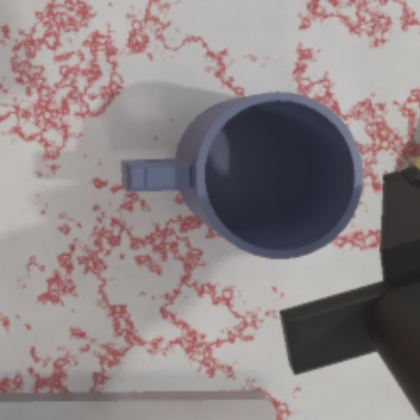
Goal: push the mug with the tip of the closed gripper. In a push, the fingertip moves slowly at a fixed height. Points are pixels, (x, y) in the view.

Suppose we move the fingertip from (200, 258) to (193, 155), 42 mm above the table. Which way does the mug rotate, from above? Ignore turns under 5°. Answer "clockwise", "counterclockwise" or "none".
clockwise
